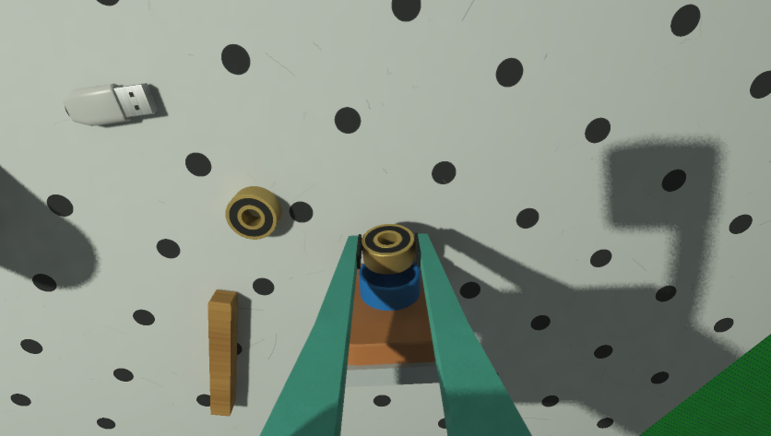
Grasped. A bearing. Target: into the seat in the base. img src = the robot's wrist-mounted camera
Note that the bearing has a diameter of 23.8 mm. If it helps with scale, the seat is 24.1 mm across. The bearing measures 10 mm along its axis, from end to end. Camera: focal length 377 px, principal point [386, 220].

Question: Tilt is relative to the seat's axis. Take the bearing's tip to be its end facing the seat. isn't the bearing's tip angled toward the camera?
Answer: no

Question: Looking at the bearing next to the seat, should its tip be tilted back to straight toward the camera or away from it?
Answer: Its tip should be tilted back toward the camera.

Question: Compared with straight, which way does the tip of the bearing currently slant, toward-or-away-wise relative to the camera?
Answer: Away from the camera

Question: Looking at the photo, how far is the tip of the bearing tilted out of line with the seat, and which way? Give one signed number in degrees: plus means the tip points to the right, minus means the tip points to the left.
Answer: 2°

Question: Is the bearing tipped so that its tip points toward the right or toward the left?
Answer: Its tip points toward the right.

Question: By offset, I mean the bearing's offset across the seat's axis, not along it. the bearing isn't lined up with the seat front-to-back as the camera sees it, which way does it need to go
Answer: forward, toward the camera

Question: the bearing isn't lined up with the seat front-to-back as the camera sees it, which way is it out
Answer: back, away from the camera
